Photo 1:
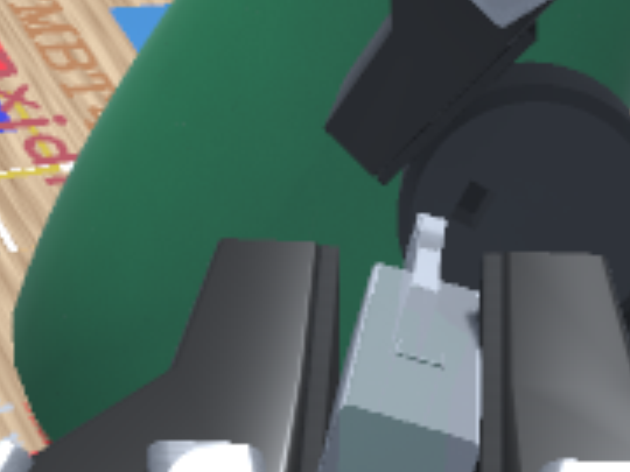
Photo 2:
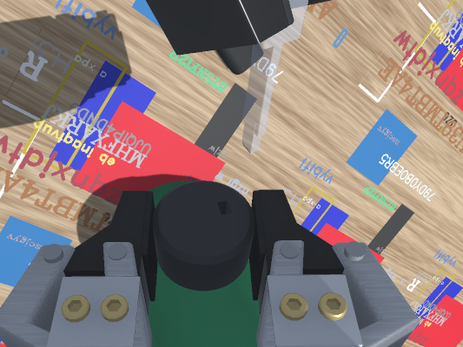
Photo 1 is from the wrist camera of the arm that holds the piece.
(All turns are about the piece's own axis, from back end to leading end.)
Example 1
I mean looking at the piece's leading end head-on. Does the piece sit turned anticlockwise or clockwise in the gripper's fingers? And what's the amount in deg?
Anticlockwise, 14°
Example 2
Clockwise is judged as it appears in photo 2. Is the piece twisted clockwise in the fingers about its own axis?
Yes
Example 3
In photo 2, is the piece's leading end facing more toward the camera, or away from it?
Away
